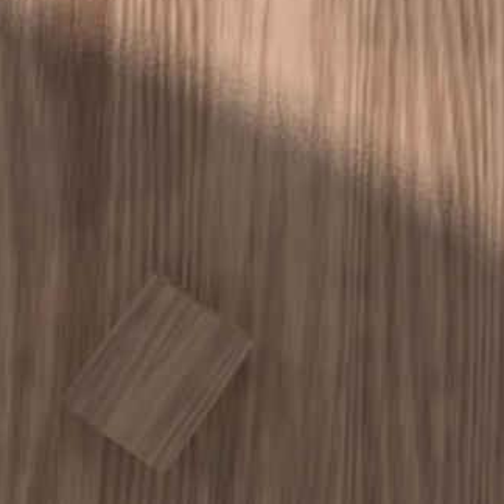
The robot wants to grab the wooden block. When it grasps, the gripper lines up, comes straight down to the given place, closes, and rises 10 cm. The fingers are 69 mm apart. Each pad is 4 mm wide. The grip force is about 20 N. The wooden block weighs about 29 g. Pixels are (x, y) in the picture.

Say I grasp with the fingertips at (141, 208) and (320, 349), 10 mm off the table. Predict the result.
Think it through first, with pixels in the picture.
Way in: clear.
Between the pads: nothing. They close 8 mm to the side of it.
Answer: The fingers miss it, and close on air.
